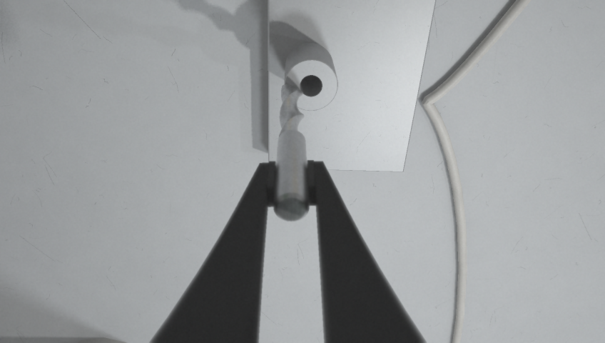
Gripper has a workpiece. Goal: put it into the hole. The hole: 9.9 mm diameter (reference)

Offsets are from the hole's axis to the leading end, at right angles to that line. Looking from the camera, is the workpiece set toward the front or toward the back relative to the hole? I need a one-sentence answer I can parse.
It is set toward the back.

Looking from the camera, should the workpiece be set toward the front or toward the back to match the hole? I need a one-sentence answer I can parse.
It should be set toward the front.

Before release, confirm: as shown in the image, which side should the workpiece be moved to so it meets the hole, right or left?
Right

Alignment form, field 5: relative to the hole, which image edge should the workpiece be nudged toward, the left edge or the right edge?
Right edge

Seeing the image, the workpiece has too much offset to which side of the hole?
The left
